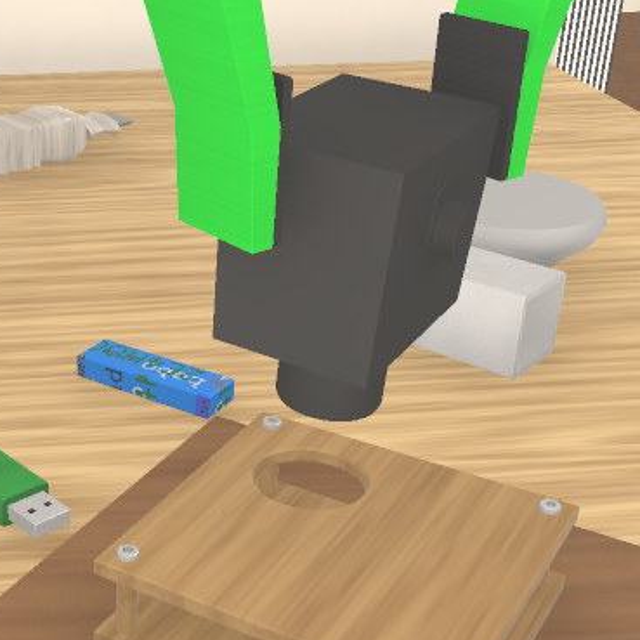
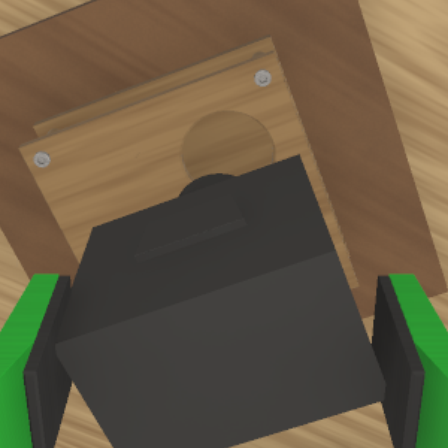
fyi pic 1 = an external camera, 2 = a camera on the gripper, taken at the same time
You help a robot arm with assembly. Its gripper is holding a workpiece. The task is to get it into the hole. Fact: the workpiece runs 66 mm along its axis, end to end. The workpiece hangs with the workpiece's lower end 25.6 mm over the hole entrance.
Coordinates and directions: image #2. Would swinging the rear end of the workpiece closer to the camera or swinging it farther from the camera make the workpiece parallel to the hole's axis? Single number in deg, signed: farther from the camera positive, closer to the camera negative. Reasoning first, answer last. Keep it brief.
If it were straight, the workpiece would be seen about 26° from end-on
It's seen about 29° from end-on
Its rear end leans 29 - 26 = 3° farther from the camera, so its tip points closer to the camera
Answer: -3
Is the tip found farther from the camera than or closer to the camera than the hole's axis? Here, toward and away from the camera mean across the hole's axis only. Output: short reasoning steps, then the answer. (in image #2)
Image #2: tip at [218, 211], hole at [227, 156]
Image #1: tip at [327, 396], hole at [309, 476]
Let g be the gap along the axis, d the offset away from image #2's camera, and s the offset to the right in image #2
s ≈ -2.5 mm
In image #2 it looks 15.0 mm out along the axis: 0.38 g + 0.93 d + 0.01 s = 15.0
In image #1 it looks 18.9 mm out along the axis: 0.85 g - 0.36 d + 0.38 s = 18.9
Solving: g = 25.7 mm, d = 5.6 mm
Answer: Farther
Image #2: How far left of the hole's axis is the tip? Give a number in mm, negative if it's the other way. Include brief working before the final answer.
Tip at [218, 211], hole at [227, 156]
Gap along the axis ≈ 25.6 mm
Pushed straight in, it lands at [219, 174]
Its miss has a component of 8.3 px left
Scale that way ≈ 3.31 px/mm
Offset = 8.3 / 3.31 = 2.5 mm
Answer: 2.5
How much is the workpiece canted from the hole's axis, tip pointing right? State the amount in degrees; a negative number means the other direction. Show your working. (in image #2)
Tip at [218, 211]
50 mm back along its center line: [223, 323]
If it were straight, that would be at [217, 314]
The difference has a component of 6.1 px right
At about 4.66 px/mm, that's 6.1 / 4.66 = 1.3 mm
Its rear end leans asin(1.3 / 50) = 1° that way, so its tip points left
Answer: -1
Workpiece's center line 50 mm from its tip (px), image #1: [359, 191]
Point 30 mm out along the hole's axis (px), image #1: [319, 366]
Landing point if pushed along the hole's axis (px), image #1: [319, 490]
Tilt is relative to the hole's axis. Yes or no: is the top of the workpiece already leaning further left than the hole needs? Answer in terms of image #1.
no
